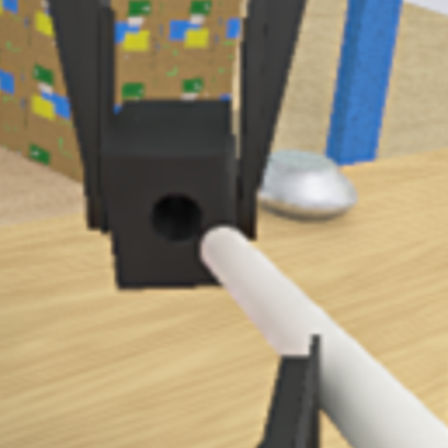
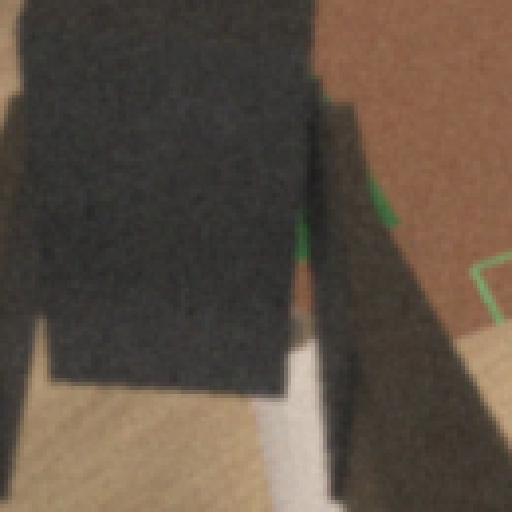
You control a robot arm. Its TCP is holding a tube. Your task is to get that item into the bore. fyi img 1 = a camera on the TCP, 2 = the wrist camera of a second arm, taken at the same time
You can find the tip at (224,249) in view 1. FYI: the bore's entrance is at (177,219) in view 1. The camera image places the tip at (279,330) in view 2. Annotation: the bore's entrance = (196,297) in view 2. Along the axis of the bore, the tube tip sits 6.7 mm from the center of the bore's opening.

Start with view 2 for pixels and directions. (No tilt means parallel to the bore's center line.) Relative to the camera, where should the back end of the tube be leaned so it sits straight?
Away from the camera

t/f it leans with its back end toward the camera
true

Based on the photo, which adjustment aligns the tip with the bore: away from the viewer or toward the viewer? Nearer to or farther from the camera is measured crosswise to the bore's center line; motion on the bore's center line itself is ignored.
Toward

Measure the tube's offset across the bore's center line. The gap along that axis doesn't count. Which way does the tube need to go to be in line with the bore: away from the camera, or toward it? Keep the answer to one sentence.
It needs to go toward the camera.

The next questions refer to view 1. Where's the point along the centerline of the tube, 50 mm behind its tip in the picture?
(286,317)

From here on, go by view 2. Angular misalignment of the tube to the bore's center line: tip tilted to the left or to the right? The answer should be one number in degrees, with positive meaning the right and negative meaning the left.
-10

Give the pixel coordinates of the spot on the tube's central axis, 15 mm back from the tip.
(300,457)

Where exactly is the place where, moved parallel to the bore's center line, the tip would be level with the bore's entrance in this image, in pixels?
(283,278)

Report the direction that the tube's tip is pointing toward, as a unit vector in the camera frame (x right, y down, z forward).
[-0.11, -0.85, -0.52]

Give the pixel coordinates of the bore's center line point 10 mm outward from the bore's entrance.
(196,374)

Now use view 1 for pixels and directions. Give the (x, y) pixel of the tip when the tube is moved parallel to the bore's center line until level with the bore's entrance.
(225,235)

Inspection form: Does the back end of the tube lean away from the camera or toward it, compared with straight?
The back end leans 12° toward the camera.

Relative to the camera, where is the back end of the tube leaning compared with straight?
Toward the camera
